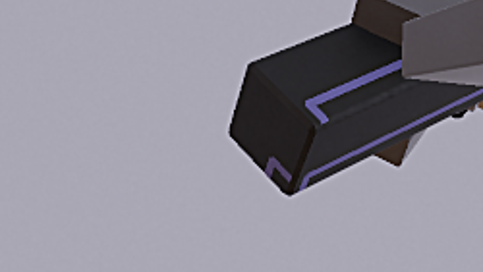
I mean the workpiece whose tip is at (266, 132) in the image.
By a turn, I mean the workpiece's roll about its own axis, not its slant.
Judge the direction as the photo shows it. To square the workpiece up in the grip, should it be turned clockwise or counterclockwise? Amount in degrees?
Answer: 5 deg counterclockwise
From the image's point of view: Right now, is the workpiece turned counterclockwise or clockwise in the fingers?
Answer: clockwise
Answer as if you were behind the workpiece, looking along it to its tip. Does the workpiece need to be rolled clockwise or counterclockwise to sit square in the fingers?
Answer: clockwise
